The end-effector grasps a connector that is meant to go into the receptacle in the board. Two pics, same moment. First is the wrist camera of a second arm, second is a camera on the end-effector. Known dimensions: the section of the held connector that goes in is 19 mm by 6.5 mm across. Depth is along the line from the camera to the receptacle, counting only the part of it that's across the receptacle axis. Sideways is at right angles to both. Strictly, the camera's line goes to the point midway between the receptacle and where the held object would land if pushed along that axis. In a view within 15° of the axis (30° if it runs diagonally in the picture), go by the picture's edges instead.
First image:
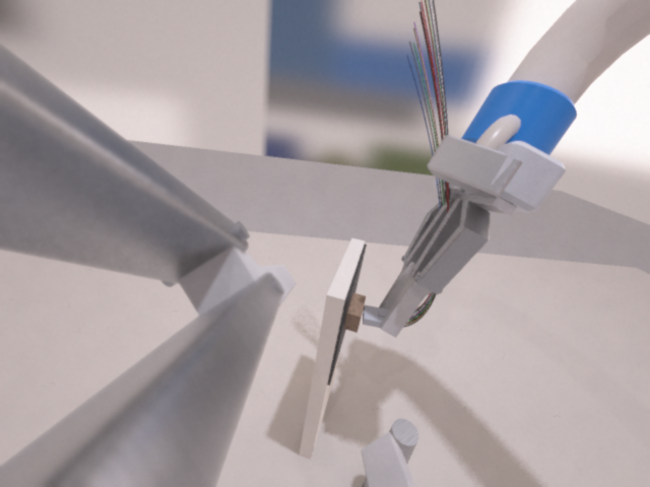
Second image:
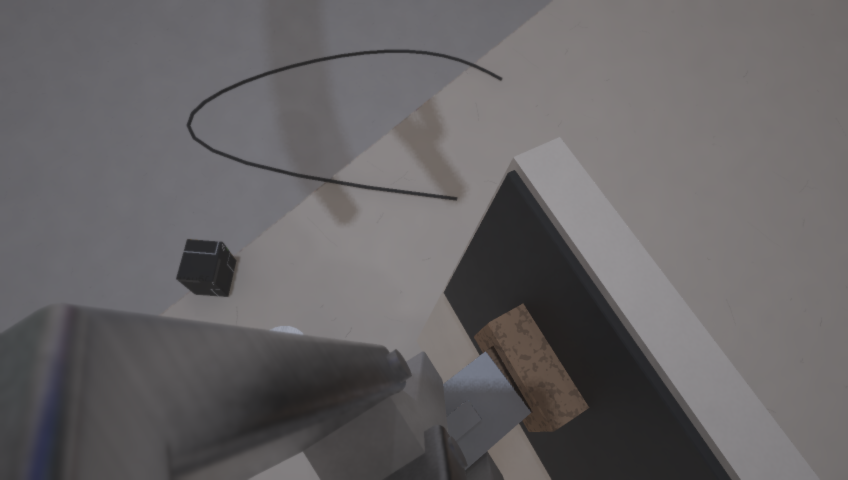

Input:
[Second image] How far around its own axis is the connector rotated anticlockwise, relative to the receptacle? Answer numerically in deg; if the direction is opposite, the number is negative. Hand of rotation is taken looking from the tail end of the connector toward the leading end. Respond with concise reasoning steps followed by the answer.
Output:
Across its leading end, its midline runs from (483, 353) to (527, 412)
Matched to the receptacle, that would run from (483, 353) to (527, 412)
So it's rolled about 0°
Answer: 0

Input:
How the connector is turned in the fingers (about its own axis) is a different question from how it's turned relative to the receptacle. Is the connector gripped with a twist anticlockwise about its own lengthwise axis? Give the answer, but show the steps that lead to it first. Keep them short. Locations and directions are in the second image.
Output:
Across its leading end, its midline runs from (483, 353) to (527, 412)
Square in the fingers, that would run from (486, 352) to (523, 412)
So it's rolled about 15° anticlockwise
Answer: Yes

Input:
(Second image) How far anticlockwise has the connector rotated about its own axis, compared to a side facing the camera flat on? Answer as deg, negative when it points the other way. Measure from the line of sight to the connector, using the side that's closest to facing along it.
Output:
-5

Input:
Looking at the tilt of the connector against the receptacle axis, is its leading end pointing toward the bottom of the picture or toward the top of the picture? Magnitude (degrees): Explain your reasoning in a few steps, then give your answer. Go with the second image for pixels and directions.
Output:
Leading end at (505, 382)
10 mm back along its center line: (476, 405)
If it were straight, that would be at (474, 401)
The difference has a component of 5.1 px toward the bottom of the picture
At about 4.04 px/mm, that's 5.1 / 4.04 = 1.3 mm
Its tail end leans asin(1.3 / 10) = 7° that way, so its leading end points toward the top of the picture
Answer: Up, 7°
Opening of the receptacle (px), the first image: (361, 313)
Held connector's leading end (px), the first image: (363, 314)
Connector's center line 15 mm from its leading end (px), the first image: (380, 317)
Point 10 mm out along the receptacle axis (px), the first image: (373, 317)
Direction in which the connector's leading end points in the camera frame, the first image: [-0.98, -0.17, 0.09]
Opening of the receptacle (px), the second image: (508, 379)
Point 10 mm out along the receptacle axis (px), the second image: (478, 398)
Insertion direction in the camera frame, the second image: [0.87, -0.41, 0.29]
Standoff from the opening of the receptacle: 1.3 mm
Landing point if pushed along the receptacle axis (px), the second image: (508, 379)
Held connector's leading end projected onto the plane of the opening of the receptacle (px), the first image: (361, 313)

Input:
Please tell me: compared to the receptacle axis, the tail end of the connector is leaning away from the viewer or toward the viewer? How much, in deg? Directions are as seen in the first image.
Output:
Away, 5°

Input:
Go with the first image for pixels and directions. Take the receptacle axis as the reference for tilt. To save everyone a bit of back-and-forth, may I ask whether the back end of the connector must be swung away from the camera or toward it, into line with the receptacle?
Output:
Toward
